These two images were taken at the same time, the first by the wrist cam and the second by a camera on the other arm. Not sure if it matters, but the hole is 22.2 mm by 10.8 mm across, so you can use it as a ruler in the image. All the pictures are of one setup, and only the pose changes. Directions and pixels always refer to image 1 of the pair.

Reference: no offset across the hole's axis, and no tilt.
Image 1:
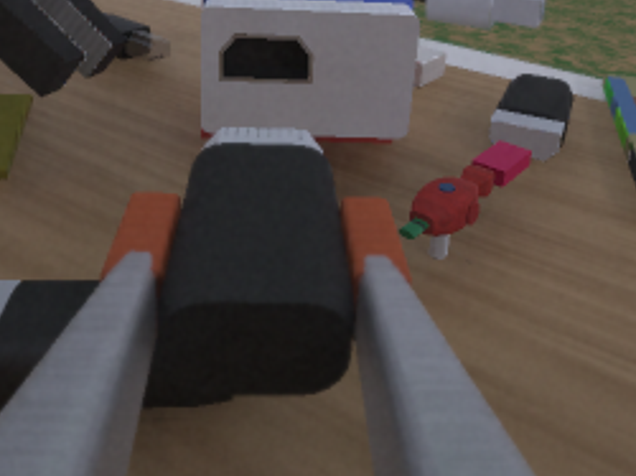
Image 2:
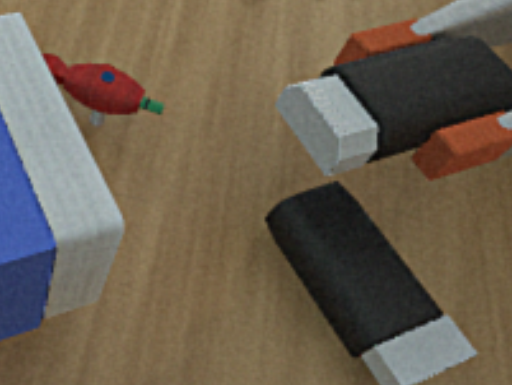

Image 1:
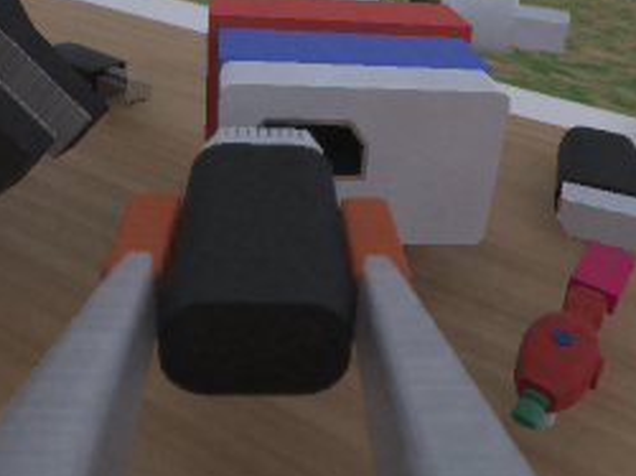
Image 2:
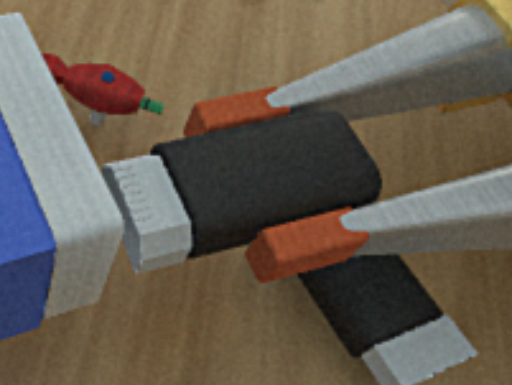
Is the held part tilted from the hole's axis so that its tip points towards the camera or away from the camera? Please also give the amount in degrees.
2° away

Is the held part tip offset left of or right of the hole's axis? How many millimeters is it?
8.0 mm left

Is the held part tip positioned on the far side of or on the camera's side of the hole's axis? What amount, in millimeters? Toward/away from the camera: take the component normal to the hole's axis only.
3.4 mm to the camera's side

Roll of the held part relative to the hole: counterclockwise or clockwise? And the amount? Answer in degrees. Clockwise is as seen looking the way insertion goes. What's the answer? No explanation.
1° counterclockwise

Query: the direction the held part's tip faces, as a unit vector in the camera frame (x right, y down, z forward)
[-0.06, -0.35, 0.94]

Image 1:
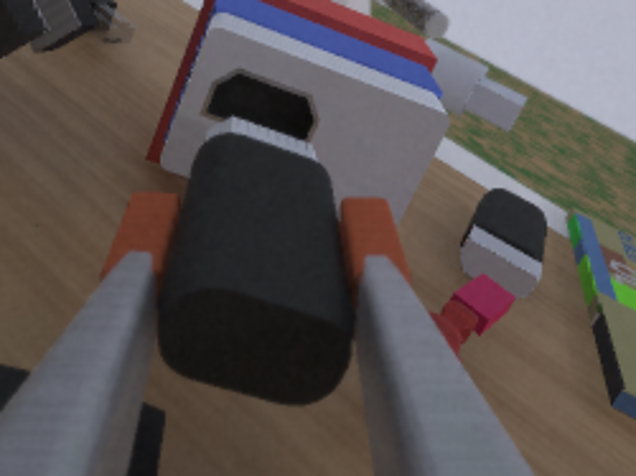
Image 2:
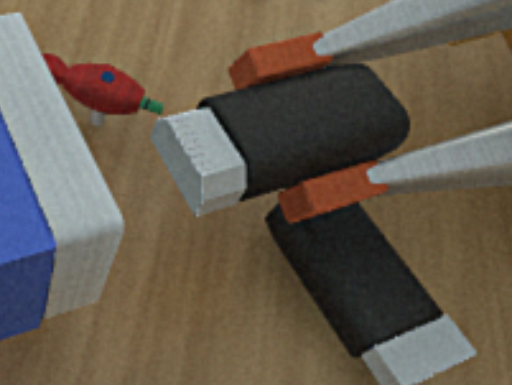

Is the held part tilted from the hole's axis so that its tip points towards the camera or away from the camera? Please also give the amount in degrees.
0°

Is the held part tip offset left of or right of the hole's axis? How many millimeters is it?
0.0 mm

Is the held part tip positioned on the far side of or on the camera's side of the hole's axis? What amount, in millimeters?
0.0 mm

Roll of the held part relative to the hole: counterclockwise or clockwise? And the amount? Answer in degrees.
0°

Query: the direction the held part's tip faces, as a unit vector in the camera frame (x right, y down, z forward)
[-0.06, -0.34, 0.94]
